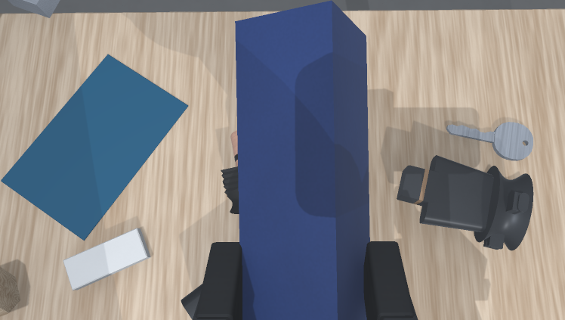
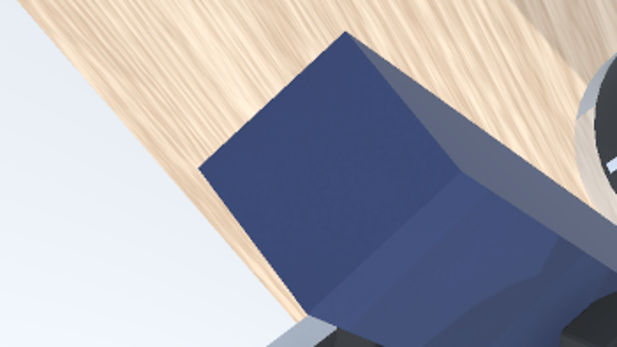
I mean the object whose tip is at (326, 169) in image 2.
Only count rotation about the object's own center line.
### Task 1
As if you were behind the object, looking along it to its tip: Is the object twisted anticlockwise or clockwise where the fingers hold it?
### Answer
anticlockwise
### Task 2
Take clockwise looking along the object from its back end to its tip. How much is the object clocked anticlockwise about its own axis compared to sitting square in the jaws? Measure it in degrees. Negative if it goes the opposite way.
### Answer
26
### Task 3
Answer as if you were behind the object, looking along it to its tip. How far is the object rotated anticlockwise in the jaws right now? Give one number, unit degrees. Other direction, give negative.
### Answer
26
